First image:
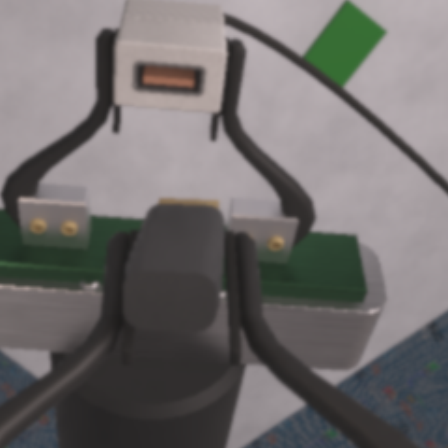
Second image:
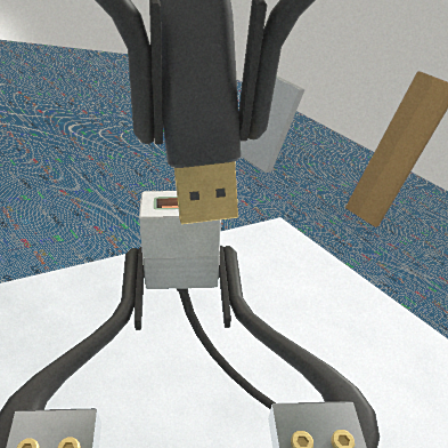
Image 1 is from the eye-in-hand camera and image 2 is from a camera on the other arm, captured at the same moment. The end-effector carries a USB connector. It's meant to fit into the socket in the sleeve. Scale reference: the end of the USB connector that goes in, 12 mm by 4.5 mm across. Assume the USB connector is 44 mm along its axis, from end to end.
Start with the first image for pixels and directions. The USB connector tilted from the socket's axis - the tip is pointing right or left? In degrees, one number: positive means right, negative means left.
3.8

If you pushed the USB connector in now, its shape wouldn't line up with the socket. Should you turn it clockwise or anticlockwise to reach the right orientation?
Turn it clockwise.

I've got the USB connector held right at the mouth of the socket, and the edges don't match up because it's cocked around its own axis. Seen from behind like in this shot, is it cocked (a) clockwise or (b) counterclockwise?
b

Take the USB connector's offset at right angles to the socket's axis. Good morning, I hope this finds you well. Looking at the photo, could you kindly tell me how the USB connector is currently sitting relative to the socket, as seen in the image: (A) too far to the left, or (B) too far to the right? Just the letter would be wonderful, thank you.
B

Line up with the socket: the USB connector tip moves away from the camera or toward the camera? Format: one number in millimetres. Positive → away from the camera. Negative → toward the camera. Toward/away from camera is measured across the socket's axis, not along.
-23.1

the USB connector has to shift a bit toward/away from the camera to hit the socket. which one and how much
toward, 23.1 mm

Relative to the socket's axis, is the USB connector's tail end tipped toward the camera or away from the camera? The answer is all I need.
toward
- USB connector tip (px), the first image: (189, 209)
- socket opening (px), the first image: (168, 78)
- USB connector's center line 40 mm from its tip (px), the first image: (171, 291)
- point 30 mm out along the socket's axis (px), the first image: (162, 159)
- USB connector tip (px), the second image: (208, 218)
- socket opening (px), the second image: (179, 202)
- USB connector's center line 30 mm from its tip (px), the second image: (195, 65)
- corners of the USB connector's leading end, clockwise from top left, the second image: (179, 218), (234, 212), (238, 218), (180, 224)
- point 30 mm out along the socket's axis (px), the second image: (177, 88)
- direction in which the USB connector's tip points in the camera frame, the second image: [0.10, 0.94, 0.32]
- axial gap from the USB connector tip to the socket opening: 10.1 mm
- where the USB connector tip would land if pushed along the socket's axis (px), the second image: (207, 256)
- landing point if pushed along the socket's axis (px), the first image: (189, 181)

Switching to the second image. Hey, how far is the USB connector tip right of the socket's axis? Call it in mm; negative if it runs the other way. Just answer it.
6.7
